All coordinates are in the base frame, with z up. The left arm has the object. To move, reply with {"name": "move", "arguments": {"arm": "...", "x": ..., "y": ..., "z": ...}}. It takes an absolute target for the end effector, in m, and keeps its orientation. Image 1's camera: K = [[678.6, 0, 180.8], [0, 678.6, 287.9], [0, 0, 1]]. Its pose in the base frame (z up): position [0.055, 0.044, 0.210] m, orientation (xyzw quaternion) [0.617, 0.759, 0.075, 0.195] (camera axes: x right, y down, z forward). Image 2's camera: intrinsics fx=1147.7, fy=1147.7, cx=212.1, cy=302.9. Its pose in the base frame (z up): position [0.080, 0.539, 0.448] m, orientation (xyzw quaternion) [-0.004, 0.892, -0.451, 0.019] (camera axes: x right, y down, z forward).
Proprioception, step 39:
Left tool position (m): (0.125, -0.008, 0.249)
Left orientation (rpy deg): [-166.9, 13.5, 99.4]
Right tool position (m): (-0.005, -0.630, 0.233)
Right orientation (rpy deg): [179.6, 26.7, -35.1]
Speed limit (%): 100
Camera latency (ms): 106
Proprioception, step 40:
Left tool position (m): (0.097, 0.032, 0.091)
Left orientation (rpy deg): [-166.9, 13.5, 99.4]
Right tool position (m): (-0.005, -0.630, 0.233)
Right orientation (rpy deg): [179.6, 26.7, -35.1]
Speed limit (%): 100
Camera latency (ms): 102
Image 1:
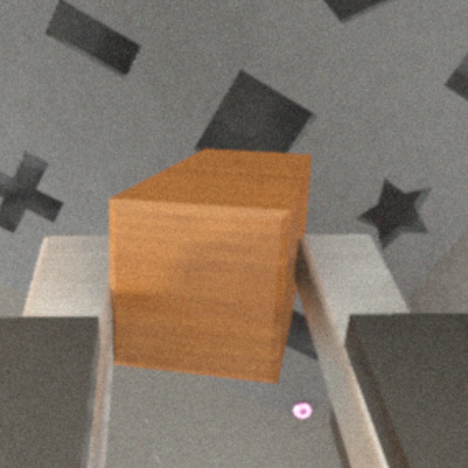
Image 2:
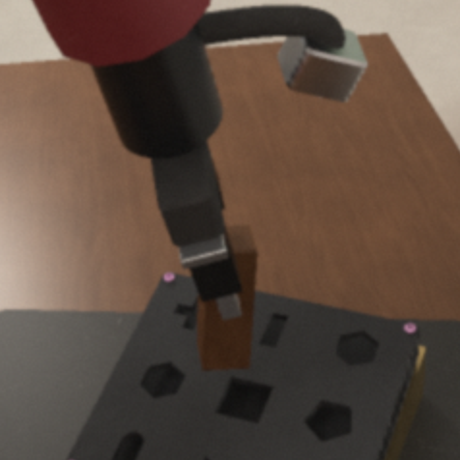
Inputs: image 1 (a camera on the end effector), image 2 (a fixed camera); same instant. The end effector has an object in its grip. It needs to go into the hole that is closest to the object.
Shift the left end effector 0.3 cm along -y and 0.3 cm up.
{"name": "move", "arguments": {"arm": "left", "x": 0.097, "y": 0.029, "z": 0.094}}
